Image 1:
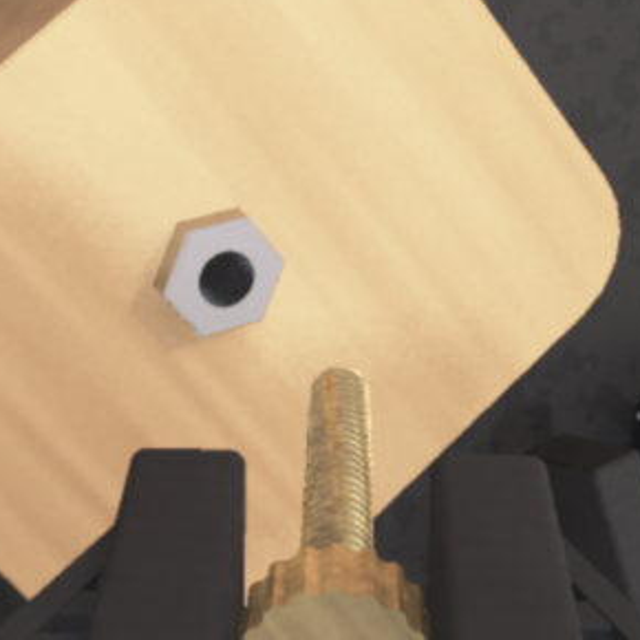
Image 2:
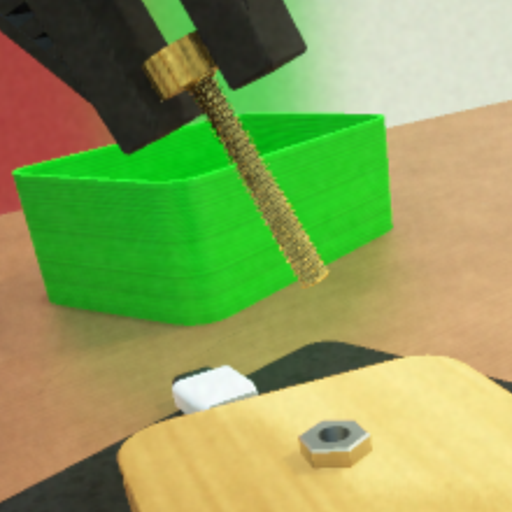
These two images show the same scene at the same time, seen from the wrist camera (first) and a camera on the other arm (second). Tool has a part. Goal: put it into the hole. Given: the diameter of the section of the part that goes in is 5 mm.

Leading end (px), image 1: [340, 392]
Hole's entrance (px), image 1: [226, 279]
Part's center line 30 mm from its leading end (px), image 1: [335, 614]
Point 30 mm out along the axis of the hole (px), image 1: [355, 409]
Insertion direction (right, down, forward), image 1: [-0.41, -0.18, 0.90]
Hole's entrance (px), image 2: [333, 433]
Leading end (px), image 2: [315, 280]
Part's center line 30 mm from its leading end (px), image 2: [206, 91]
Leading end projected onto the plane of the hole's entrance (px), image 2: [334, 433]
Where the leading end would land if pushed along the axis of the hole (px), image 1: [227, 278]
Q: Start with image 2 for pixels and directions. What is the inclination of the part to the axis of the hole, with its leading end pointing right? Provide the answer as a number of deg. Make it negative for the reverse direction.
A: +23
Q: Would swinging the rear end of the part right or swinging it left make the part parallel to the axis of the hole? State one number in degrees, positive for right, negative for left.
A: +23
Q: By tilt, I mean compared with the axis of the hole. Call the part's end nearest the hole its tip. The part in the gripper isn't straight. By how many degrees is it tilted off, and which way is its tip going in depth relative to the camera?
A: 6°, tip toward the camera
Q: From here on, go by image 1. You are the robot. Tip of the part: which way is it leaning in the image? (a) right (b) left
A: a
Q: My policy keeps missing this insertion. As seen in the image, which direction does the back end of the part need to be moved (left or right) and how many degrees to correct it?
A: Right, 24 degrees
